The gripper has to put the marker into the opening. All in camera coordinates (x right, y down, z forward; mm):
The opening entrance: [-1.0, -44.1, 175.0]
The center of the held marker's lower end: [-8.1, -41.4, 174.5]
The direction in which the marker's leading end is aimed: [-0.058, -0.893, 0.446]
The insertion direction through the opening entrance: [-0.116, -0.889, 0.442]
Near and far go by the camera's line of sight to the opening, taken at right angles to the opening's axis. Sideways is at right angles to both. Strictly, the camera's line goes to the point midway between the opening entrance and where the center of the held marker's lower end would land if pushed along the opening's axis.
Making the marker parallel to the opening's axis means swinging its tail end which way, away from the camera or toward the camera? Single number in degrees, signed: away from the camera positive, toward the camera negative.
0
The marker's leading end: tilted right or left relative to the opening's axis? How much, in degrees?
Right, 3°
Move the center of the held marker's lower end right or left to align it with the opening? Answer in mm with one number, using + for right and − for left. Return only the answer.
+7
